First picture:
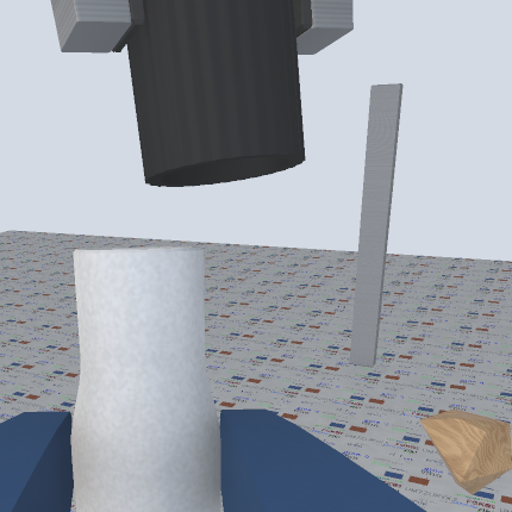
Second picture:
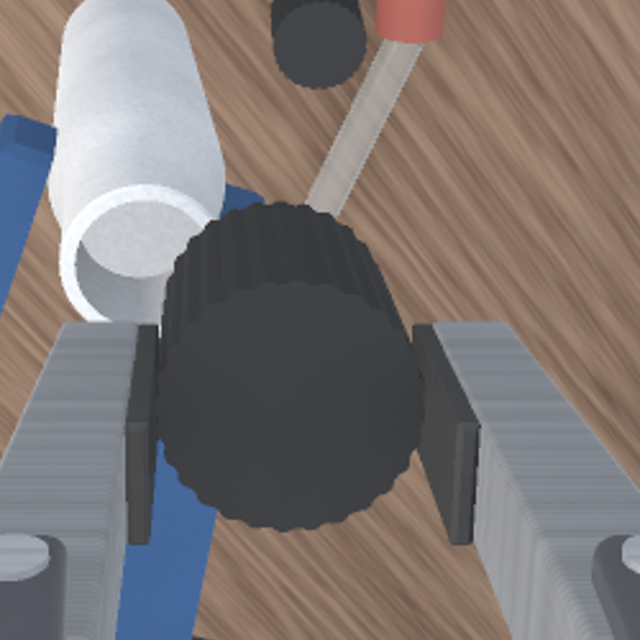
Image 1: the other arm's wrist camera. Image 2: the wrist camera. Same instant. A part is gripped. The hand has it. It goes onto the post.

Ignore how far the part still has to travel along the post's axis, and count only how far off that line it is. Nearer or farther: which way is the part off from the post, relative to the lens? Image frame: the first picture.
Farther
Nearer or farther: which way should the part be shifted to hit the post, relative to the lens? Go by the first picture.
Nearer
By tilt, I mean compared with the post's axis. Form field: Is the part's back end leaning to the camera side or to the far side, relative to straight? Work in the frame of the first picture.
The back end leans 3° to the far side.
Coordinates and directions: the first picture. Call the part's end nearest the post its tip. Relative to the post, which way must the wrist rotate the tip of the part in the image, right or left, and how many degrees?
Left, 6 degrees
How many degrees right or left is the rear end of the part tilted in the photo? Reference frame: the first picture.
6° left.
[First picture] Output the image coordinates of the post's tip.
[138, 248]
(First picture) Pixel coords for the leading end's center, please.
[224, 172]
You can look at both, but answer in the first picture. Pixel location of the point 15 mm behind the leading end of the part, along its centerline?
[213, 62]
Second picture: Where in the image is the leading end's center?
[274, 308]
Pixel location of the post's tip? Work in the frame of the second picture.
[144, 265]
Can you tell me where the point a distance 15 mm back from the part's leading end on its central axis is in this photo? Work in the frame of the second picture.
[282, 359]
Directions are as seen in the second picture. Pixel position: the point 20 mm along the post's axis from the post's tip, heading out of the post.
[150, 341]
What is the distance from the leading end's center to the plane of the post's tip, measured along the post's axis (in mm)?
10.7
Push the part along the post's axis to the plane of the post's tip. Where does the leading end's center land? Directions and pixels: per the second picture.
[263, 270]
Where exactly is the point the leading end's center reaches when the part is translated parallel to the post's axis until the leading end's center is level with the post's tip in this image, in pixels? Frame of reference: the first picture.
[224, 246]
